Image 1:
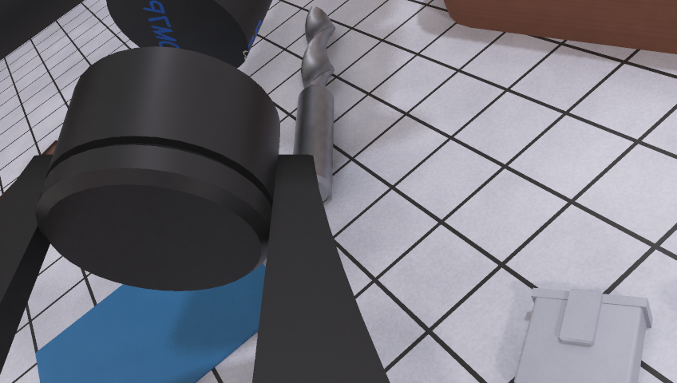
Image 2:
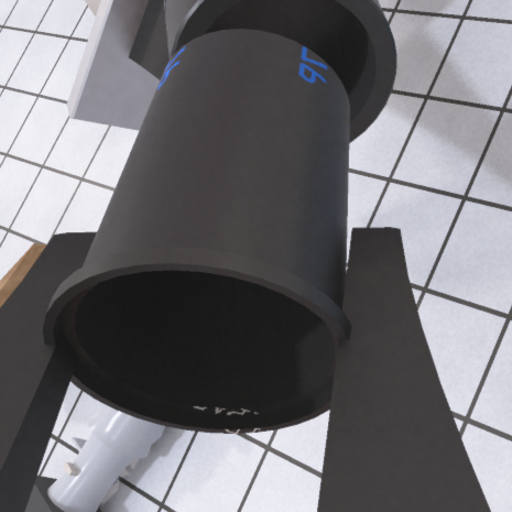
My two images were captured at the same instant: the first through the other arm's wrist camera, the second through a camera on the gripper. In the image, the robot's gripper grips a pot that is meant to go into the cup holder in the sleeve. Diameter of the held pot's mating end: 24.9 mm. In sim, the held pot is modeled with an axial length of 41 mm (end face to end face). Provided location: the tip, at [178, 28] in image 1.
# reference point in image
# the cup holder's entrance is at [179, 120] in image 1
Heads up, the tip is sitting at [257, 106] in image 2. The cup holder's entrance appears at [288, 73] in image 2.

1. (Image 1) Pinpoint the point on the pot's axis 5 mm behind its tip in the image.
[188, 6]
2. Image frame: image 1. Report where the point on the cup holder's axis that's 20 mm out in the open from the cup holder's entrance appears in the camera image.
[195, 38]
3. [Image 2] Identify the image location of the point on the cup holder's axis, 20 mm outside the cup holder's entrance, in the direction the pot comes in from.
[309, 148]
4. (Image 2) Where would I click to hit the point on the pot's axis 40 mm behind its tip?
[206, 354]
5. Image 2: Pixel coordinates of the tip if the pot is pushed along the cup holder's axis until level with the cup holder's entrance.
[245, 52]
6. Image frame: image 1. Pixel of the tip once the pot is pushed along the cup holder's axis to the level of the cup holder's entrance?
[164, 91]
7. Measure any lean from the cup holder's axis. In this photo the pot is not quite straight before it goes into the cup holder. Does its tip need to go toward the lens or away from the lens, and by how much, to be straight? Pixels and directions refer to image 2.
Away from the lens, 6°
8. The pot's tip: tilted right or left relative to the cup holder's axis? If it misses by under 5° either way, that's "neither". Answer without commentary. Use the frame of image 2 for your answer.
Right
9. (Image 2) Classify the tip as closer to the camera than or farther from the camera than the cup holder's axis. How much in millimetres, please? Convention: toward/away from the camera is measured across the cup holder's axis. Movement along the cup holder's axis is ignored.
Closer, 4.7 mm
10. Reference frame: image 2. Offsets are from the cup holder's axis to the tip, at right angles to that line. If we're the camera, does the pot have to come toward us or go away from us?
away from us
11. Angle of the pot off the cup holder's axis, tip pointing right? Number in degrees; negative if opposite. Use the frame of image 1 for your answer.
-10
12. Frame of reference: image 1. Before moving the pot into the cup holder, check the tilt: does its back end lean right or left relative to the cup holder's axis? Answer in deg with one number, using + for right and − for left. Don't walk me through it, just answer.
10
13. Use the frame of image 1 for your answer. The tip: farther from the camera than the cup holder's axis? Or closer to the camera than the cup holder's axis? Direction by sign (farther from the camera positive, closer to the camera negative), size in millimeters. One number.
-6.3
